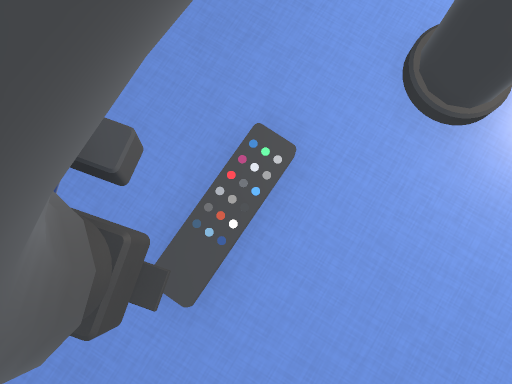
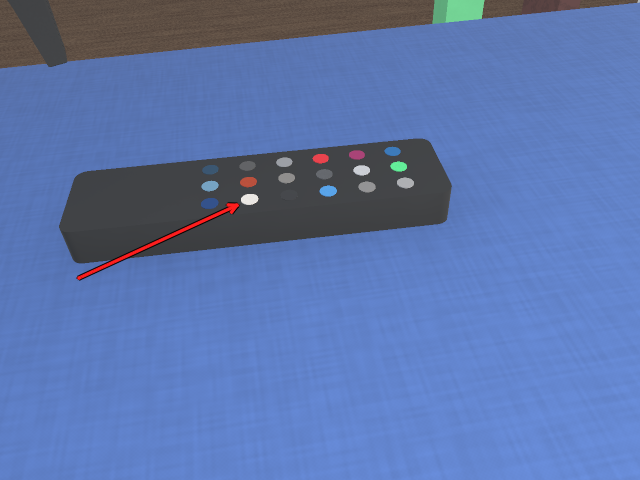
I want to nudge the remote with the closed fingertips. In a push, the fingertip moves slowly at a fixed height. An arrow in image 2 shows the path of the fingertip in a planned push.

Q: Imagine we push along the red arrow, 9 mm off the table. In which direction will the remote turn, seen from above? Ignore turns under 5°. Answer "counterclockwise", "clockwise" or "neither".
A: clockwise
